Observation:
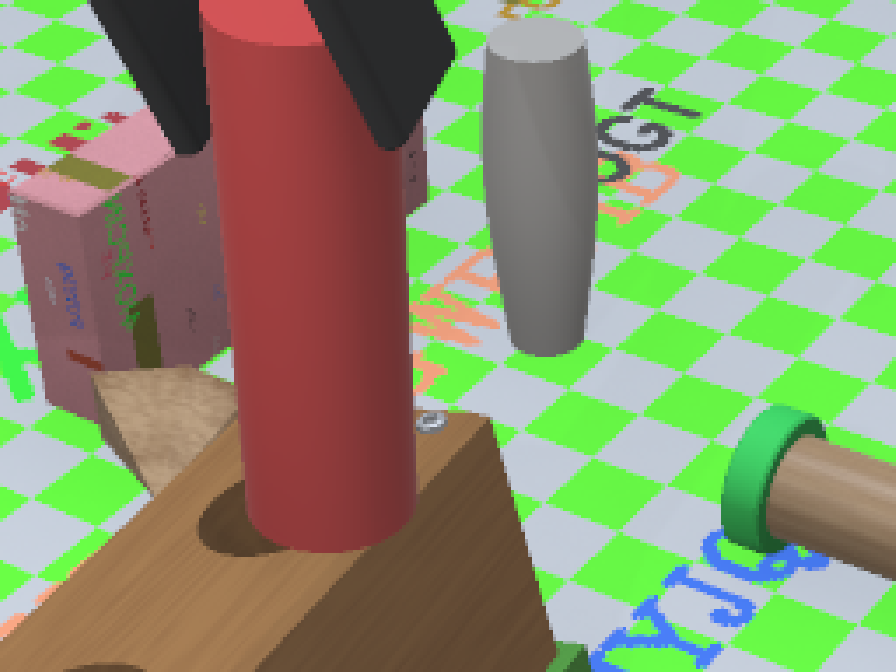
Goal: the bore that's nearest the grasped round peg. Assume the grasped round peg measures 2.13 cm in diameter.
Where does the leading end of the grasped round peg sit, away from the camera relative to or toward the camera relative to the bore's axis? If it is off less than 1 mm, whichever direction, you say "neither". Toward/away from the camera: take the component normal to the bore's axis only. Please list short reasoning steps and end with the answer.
Tip at (332, 499), bore at (281, 506)
Gap along the axis ≈ 5.1 mm
Pushed straight in, it lands at (343, 534)
Its miss has a component of 45.8 px toward the camera
Scale that way ≈ 3.81 px/mm
Offset = 45.8 / 3.81 = 12.0 mm
So: toward
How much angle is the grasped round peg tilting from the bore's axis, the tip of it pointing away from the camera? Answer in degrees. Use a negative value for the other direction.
9
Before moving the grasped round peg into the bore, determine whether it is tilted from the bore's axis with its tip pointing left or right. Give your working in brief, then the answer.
Tip at (332, 499)
50 mm back along its center line: (308, 147)
If it were straight, that would be at (212, 137)
The difference has a component of 85.9 px right
At about 8.81 px/mm, that's 85.9 / 8.81 = 9.8 mm
Its tail end leans asin(9.8 / 50) = 11° that way, so its tip points left
So: left
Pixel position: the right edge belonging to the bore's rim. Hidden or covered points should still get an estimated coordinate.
(364, 478)
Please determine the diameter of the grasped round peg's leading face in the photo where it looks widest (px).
171 px
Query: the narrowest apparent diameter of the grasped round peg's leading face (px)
103 px
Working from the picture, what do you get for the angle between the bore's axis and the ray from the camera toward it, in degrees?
61°
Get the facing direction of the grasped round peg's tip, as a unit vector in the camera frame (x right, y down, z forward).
[-0.01, 0.81, 0.59]
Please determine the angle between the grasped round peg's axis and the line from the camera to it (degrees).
53°
